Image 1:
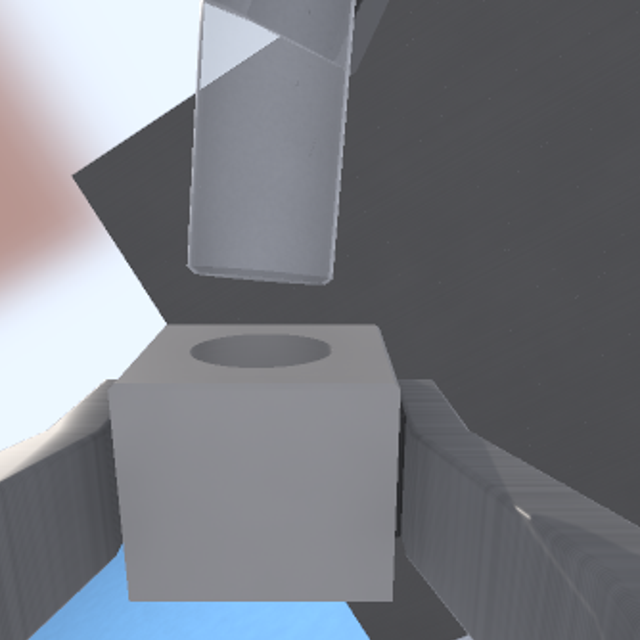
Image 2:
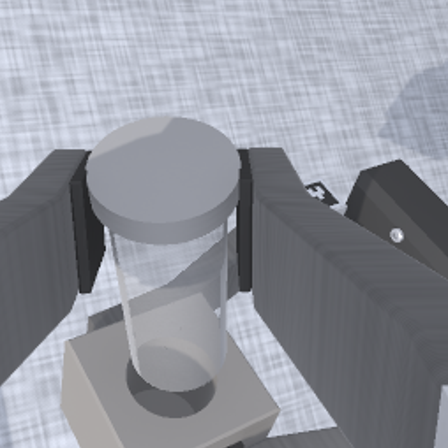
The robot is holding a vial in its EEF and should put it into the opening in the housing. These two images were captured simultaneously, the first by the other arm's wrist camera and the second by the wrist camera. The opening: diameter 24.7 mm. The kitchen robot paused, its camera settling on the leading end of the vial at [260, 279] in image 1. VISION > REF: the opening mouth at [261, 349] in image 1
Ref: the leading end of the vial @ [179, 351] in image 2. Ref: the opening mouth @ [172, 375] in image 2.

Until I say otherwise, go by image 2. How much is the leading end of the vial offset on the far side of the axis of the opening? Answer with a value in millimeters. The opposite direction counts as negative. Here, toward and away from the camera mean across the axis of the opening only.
0.0
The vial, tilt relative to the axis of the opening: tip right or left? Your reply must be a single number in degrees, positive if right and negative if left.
+11
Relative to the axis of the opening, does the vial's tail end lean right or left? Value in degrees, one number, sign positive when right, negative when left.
-11
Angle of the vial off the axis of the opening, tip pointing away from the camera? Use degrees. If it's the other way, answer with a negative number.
+4
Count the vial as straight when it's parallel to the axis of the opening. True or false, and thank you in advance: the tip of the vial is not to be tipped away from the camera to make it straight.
True
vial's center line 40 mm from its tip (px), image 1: [277, 21]
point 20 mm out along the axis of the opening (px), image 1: [258, 229]
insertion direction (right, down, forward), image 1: [0.00, 0.94, 0.35]
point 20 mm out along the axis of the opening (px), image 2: [183, 333]
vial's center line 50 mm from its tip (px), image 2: [167, 219]
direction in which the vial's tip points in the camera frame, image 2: [0.01, 0.67, 0.74]
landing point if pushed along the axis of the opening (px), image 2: [172, 375]
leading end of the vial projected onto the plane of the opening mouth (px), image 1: [261, 349]
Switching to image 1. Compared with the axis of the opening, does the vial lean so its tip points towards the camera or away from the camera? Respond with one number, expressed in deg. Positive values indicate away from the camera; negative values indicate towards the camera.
-10
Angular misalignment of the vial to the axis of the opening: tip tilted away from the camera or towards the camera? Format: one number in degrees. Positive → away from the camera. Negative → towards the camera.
-10
